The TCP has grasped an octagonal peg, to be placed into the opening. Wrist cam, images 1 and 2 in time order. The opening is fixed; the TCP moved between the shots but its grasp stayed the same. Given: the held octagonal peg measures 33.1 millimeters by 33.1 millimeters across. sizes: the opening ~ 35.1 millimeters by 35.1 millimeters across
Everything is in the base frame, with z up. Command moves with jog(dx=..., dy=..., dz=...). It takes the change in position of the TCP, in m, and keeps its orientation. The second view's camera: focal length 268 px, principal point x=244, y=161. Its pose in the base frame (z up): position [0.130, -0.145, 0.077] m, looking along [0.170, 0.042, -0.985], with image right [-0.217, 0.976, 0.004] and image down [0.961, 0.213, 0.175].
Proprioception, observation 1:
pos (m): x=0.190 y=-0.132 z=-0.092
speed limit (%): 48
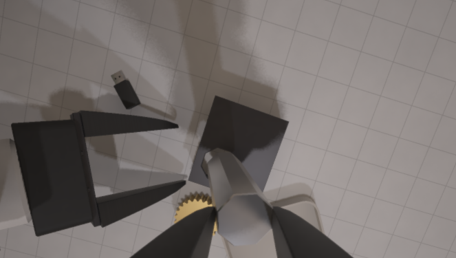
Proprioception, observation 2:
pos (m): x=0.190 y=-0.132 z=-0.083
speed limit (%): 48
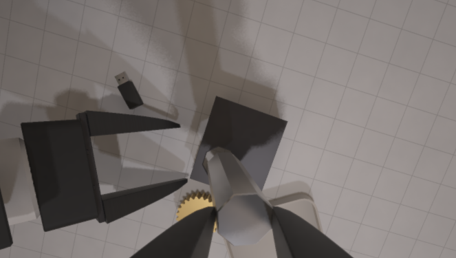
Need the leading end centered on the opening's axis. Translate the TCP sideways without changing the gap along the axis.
jog(dx=0.003, dy=-0.007, dz=0.000)
